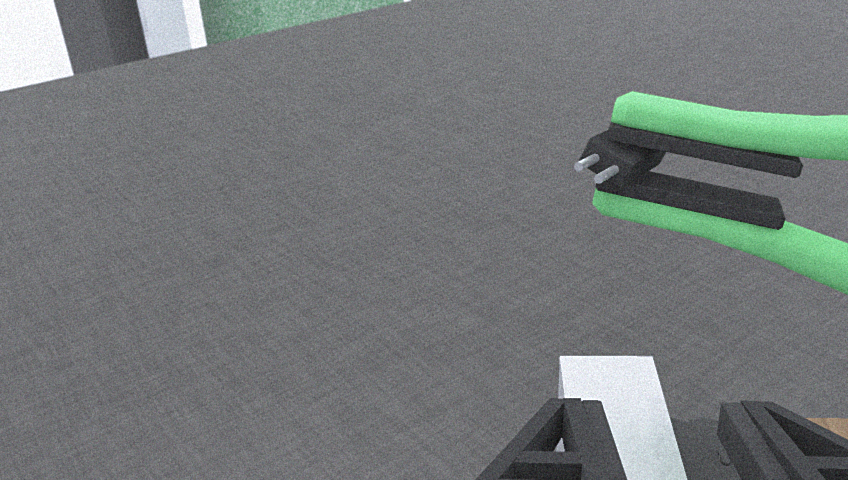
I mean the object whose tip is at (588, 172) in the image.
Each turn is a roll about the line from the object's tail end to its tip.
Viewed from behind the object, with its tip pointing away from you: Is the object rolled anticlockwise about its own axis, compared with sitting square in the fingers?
Yes
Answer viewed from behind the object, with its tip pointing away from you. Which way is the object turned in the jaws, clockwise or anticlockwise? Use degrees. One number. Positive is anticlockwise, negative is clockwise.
14
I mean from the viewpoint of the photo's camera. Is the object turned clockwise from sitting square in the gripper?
Yes
